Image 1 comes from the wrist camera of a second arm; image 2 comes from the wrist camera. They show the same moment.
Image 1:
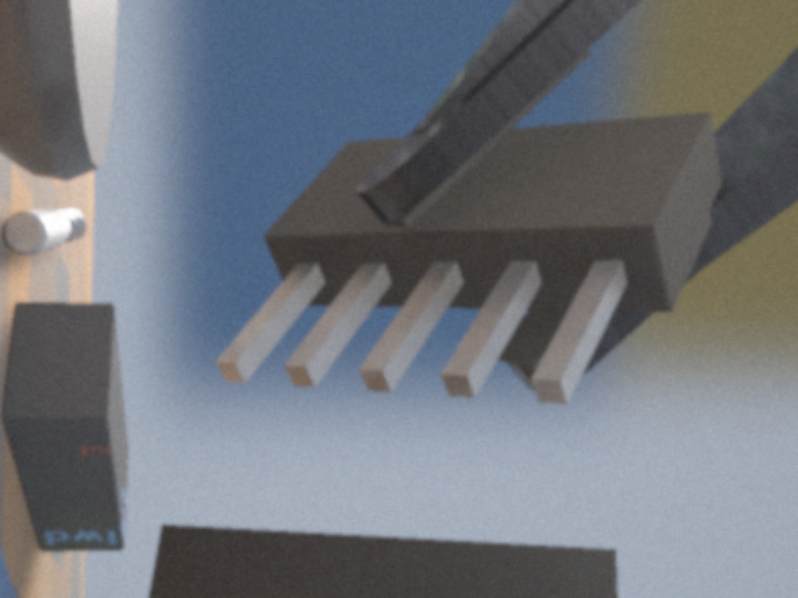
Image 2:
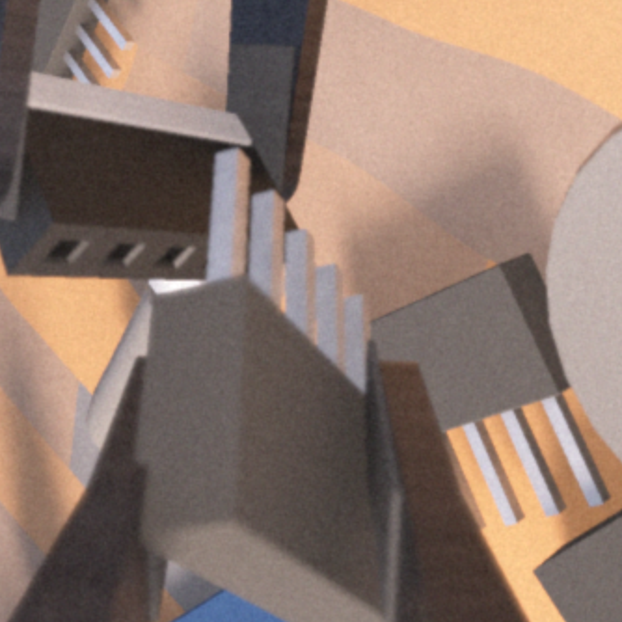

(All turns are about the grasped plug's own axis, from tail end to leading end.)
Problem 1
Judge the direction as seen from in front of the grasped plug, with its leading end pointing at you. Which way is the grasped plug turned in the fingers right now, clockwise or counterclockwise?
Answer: clockwise

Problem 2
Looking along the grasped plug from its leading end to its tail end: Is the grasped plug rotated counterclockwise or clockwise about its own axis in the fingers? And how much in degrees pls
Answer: clockwise, 26°

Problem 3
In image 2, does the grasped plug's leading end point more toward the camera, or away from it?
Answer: away
